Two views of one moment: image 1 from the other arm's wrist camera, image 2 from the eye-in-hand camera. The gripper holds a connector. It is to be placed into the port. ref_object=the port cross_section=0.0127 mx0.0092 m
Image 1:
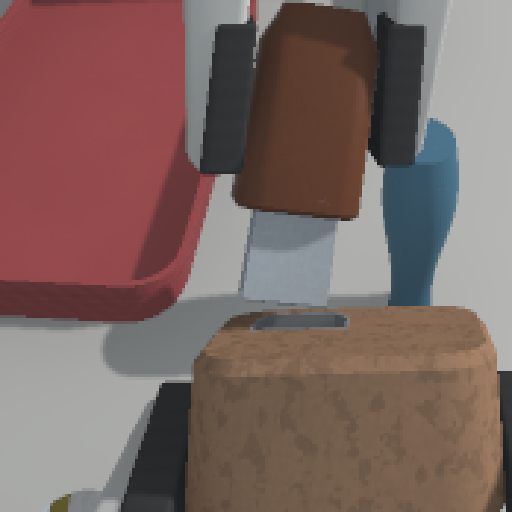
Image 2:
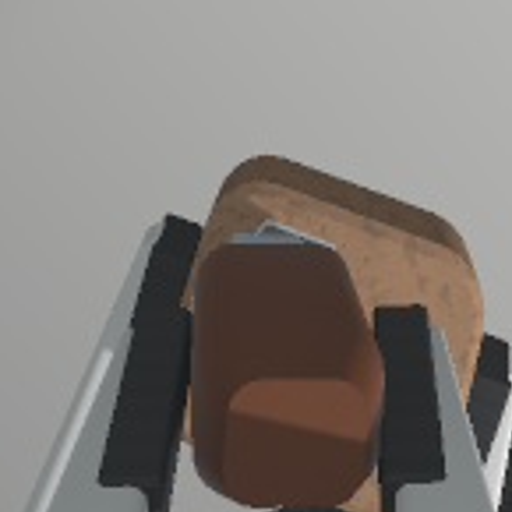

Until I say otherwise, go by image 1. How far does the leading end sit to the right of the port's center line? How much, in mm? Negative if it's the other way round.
-3.2
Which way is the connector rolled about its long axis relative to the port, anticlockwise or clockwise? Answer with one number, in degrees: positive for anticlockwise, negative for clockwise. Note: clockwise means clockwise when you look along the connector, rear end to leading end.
14
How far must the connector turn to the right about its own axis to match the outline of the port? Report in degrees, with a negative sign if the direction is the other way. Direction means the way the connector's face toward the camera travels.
-14
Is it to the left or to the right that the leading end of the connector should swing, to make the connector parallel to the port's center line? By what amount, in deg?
Right, 9 deg
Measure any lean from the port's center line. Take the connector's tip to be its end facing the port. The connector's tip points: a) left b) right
a
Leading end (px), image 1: (280, 298)
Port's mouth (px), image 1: (302, 320)
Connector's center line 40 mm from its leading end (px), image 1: (323, 10)
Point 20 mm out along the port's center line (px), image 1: (304, 164)
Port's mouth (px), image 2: (288, 274)
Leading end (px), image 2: (264, 271)
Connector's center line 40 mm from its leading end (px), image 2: (295, 441)
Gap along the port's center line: 2.8 mm
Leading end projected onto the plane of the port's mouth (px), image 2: (265, 264)
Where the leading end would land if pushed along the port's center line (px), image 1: (279, 321)
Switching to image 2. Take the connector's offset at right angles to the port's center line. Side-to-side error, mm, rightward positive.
-3.2 mm
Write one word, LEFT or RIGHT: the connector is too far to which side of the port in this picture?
LEFT
